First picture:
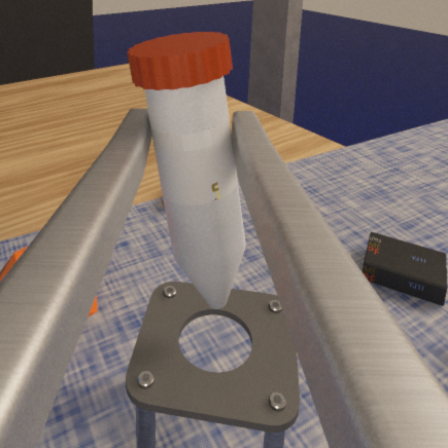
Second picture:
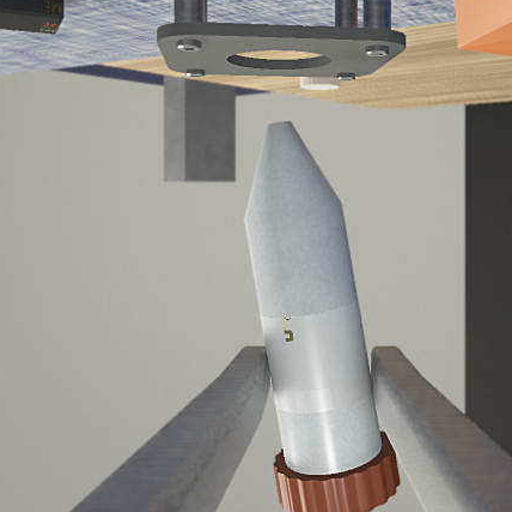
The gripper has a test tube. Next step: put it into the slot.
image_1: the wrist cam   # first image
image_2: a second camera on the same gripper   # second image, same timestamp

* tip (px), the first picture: (217, 302)
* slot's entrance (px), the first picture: (215, 338)
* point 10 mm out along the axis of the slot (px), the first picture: (216, 308)
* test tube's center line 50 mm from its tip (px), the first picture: (191, 132)
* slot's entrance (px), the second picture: (279, 60)
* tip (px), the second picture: (278, 123)
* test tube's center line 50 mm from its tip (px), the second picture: (320, 374)
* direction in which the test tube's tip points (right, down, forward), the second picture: [-0.16, -0.99, -0.02]
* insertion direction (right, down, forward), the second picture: [0.00, -1.00, 0.00]
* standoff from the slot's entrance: 12.2 mm
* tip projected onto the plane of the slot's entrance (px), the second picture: (278, 60)
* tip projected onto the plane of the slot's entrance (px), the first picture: (216, 338)

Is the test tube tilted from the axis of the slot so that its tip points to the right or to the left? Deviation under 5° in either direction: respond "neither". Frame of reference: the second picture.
left

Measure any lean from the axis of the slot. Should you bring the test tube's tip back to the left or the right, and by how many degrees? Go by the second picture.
The right, 9.5°
